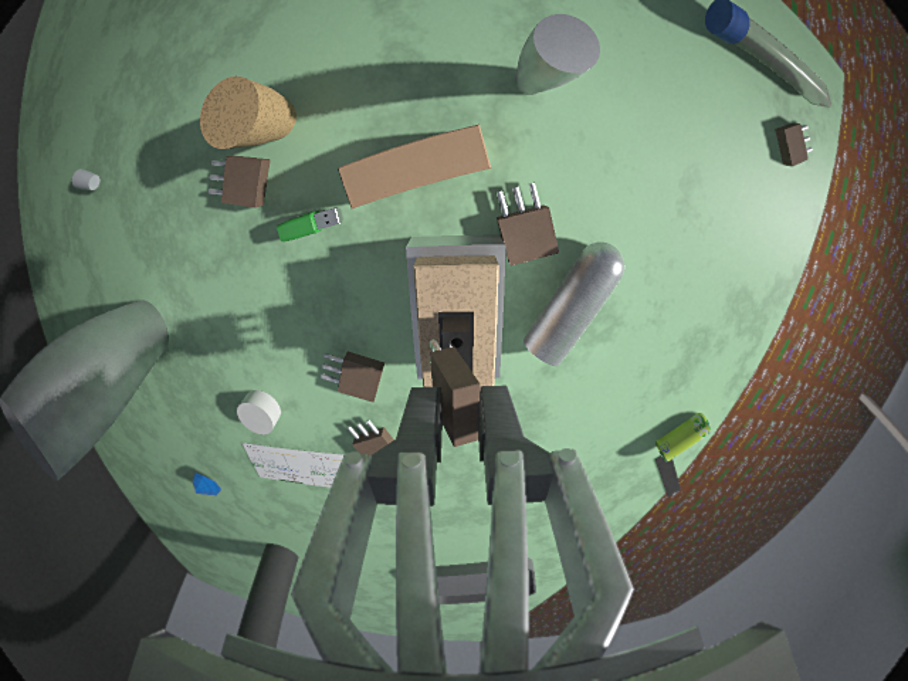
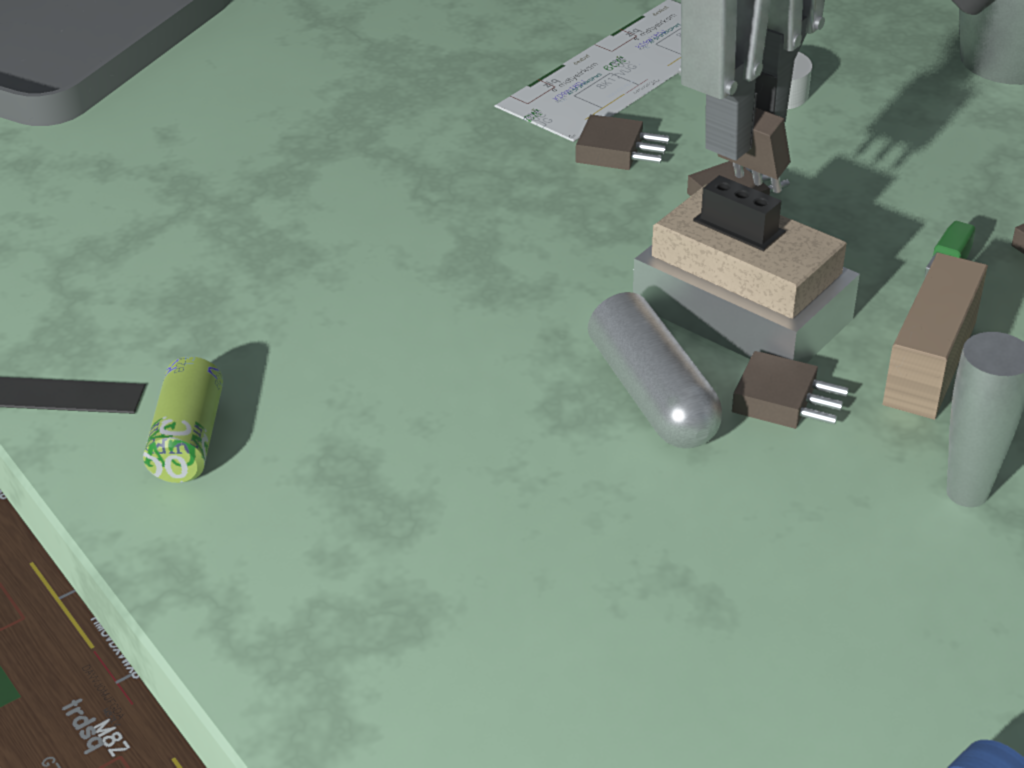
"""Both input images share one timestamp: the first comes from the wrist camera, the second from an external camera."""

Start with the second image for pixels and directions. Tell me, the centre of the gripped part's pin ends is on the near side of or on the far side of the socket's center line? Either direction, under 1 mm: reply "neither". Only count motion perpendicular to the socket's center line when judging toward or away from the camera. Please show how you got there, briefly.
The second image: tip at (758, 181), socket at (741, 194)
The first image: tip at (433, 360), socket at (456, 361)
Let g be the gap along the axis, d the offset away from the second image's camera, and s the offset to the right in the second image
s ≈ 5.4 mm
In the second image it looks 4.8 mm out along the axis: 0.83 g + 0.56 d = 4.8
In the first image it looks -9.2 mm across the axis (right is positive): -0.86 d - 0.51 s = -9.2
Solving: g = 0.7 mm, d = 7.5 mm
=> far side

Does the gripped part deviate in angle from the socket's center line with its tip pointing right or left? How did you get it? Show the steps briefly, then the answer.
Tip at (758, 181)
10 mm back along its center line: (755, 163)
If it were straight, that would be at (760, 158)
The difference has a component of 5.1 px left
At about 2.82 px/mm, that's 5.1 / 2.82 = 1.8 mm
Its rear end leans asin(1.8 / 10) = 10° that way, so its tip points right
=> right

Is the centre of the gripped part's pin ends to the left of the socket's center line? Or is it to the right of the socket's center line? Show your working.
Tip at (758, 181), socket at (741, 194)
Gap along the axis ≈ 0.8 mm
Pushed straight in, it lands at (758, 183)
Its miss has a component of 15.2 px right
Scale that way ≈ 2.8 px/mm
Offset = 15.2 / 2.8 = 5.4 mm
=> right

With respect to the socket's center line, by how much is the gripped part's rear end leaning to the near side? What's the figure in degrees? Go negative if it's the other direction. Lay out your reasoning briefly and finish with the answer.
Tip at (758, 181)
10 mm back along its center line: (755, 163)
If it were straight, that would be at (760, 158)
The difference has a component of 4.4 px to the near side
At about 1.53 px/mm, that's 4.4 / 1.53 = 2.9 mm
Its rear end leans asin(2.9 / 10) = 17° that way, so its tip points to the far side
=> 17

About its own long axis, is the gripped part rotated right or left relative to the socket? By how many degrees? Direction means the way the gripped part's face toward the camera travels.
0 degrees
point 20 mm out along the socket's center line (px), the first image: (457, 391)
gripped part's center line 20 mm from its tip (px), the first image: (450, 389)
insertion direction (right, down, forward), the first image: [0.00, -0.49, 0.87]
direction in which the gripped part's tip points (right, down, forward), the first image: [-0.34, -0.46, 0.82]
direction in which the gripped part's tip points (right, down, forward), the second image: [0.24, 0.55, 0.80]
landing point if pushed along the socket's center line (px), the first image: (433, 359)

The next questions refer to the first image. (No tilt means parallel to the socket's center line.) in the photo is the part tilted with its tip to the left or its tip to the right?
left

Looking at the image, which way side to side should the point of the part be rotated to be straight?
Right
